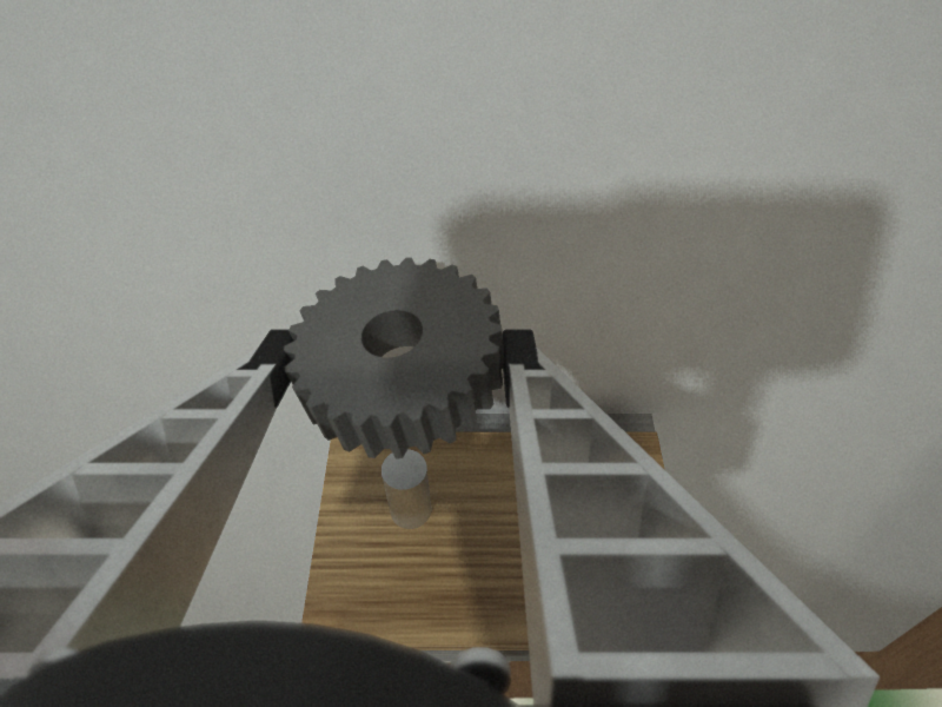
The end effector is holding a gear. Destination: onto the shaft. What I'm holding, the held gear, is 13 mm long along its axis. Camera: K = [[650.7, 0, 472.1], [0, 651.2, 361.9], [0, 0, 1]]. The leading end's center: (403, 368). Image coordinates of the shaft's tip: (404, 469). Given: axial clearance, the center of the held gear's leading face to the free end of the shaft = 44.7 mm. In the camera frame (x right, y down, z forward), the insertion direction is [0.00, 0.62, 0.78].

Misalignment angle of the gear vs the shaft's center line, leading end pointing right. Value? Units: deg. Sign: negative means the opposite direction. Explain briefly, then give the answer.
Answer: Leading end at (403, 368)
10 mm back along its center line: (394, 340)
If it were straight, that would be at (399, 340)
The difference has a component of 4.9 px left
At about 4.65 px/mm, that's 4.9 / 4.65 = 1.1 mm
Its rear end leans asin(1.1 / 10) = 6° that way, so its leading end points right
So: +6

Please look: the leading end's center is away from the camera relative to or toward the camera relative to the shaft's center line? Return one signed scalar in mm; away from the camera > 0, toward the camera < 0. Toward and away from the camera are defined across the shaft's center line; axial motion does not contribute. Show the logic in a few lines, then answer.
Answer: Leading end at (403, 368), shaft at (404, 469)
Gap along the axis ≈ 44.7 mm
Pushed straight on, it lands at (416, 465)
Its miss has a component of 0.9 px away from the camera
Scale that way ≈ 3.12 px/mm
Offset = 0.9 / 3.12 = 0.3 mm
So: +0.3
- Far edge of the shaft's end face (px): (401, 449)
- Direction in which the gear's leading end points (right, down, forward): [0.11, 0.62, 0.78]
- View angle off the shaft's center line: 30°
